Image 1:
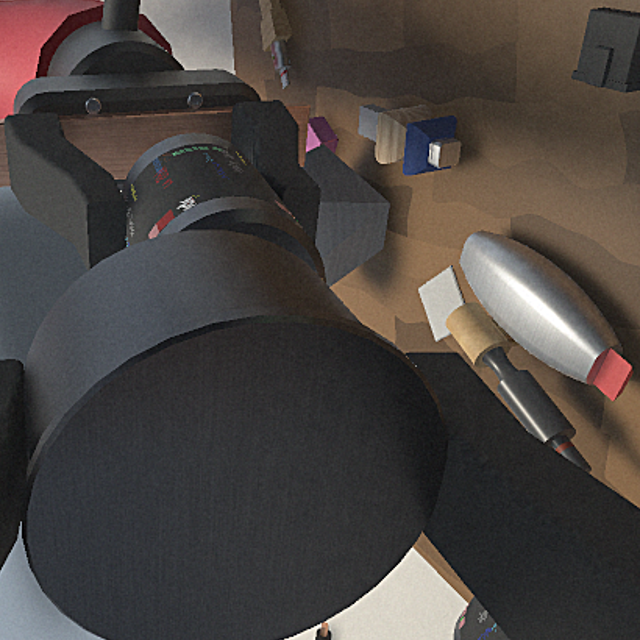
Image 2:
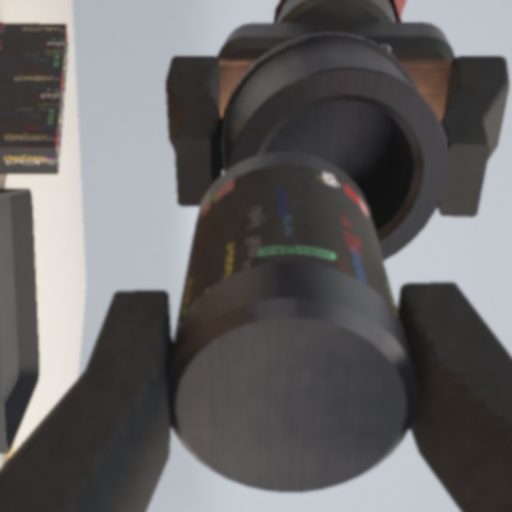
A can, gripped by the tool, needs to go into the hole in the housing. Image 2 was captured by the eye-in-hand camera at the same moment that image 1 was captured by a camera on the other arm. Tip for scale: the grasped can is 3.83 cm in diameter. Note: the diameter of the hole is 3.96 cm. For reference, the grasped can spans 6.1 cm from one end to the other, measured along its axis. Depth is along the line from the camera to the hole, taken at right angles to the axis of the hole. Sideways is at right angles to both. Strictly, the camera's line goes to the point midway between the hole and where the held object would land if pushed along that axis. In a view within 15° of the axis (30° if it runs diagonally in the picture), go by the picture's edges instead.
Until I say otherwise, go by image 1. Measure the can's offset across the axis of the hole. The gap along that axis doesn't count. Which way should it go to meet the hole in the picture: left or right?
Left
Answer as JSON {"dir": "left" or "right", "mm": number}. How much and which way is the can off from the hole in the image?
{"dir": "right", "mm": 14.9}
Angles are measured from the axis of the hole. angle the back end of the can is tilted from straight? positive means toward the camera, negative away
-2°
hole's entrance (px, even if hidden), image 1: (188, 386)
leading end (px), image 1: (236, 303)
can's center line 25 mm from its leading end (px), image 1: (214, 255)
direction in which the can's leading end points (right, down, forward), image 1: [0.11, 0.53, -0.84]
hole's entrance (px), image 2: (336, 180)
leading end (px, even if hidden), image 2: (281, 231)
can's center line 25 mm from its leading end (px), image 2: (284, 289)
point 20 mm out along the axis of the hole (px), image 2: (350, 213)
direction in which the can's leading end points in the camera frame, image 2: [0.08, -0.55, 0.83]
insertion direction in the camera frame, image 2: [0.01, -0.55, 0.84]
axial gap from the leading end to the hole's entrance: 28.5 mm
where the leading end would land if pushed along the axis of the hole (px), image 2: (271, 182)
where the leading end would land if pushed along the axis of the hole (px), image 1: (282, 375)
